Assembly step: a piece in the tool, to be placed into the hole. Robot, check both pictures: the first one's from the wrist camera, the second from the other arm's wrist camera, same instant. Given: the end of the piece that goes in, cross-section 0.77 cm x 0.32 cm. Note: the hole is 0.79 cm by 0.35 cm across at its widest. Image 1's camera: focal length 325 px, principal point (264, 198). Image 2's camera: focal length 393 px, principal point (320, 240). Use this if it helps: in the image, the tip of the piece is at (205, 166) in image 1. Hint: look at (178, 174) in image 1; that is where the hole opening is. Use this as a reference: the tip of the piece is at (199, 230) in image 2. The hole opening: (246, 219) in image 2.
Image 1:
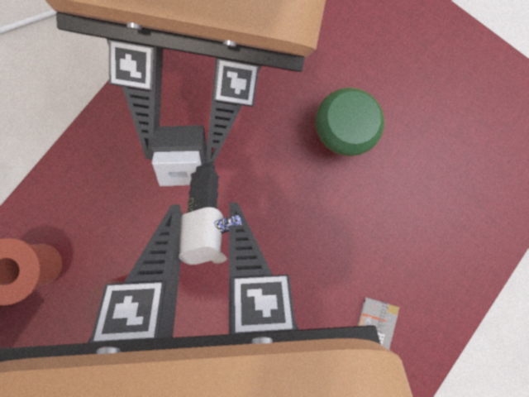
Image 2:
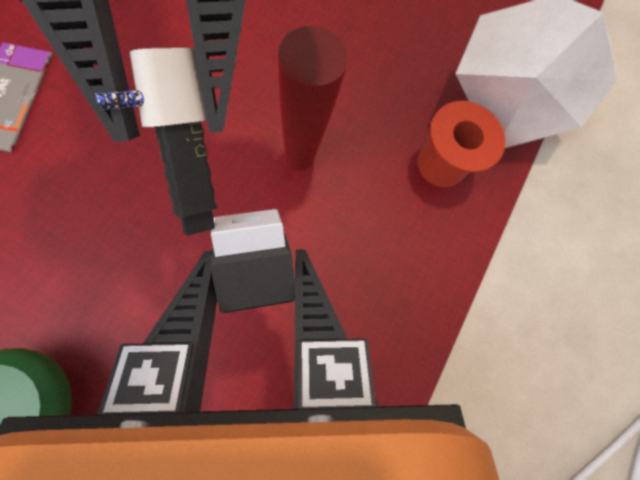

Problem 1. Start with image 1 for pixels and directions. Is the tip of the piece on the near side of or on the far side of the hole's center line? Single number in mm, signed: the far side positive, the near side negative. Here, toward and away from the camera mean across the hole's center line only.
-7.2
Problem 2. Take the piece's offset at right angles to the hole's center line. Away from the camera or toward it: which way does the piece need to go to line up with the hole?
away
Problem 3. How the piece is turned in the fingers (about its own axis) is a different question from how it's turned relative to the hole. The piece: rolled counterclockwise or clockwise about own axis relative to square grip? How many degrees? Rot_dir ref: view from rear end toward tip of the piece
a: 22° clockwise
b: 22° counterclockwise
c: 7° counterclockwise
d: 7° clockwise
b
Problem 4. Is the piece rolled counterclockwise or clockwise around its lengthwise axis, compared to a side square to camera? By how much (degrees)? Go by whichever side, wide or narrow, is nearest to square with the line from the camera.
counterclockwise, 32°
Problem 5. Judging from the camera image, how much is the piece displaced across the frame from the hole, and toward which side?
10.9 mm toward the right
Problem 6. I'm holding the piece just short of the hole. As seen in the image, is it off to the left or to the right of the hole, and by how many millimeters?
To the right, 10.9 mm
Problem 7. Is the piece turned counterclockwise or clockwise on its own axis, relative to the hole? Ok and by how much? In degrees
counterclockwise, 22°
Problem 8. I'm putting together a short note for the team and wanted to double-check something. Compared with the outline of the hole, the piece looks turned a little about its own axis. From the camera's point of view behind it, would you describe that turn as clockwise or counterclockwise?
Counterclockwise
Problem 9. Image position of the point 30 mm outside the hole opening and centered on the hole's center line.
(169, 233)
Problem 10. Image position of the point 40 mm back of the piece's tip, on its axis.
(199, 249)
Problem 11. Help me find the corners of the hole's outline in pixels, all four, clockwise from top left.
(167, 172), (186, 171), (188, 177), (169, 177)
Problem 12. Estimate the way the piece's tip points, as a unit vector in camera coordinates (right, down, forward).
[-0.07, -0.76, 0.64]
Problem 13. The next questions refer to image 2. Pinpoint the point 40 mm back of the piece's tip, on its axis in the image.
(165, 63)
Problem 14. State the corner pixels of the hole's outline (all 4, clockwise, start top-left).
(232, 219), (260, 216), (261, 219), (231, 223)
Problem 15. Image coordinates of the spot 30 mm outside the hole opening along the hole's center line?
(228, 105)
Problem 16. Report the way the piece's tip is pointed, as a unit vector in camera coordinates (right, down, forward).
[0.08, 0.93, 0.37]
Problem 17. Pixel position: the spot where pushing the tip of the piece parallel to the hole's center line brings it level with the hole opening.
(199, 231)
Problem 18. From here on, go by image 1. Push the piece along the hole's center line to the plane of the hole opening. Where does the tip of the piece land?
(205, 166)
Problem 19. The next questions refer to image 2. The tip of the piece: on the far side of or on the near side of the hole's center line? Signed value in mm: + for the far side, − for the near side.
-3.5
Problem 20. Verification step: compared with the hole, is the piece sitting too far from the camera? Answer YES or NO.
NO
